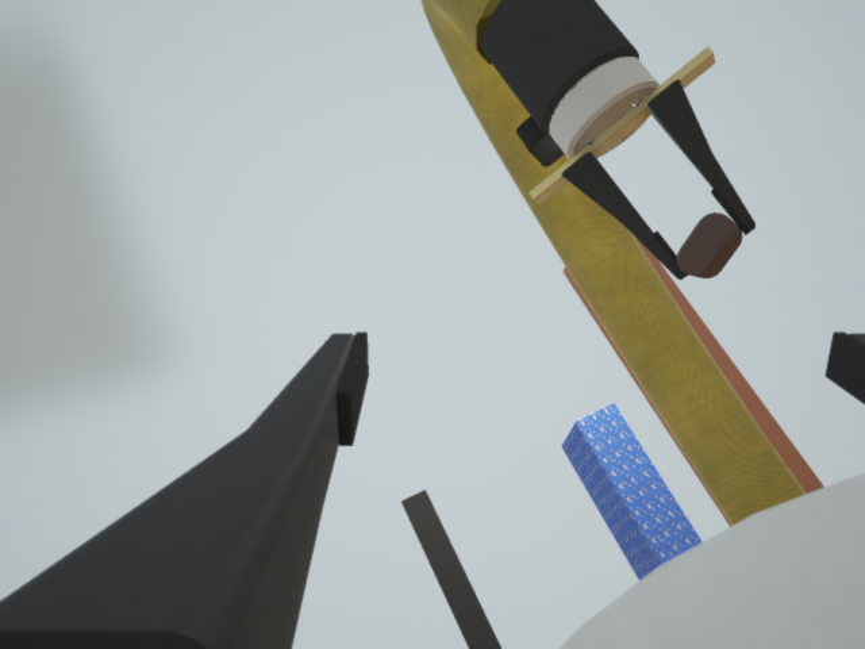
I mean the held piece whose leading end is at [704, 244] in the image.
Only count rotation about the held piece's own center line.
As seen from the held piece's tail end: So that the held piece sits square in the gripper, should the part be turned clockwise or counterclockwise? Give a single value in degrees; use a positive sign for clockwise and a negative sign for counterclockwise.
-20
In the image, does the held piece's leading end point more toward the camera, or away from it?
Toward
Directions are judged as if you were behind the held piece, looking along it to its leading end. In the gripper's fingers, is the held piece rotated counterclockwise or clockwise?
Clockwise
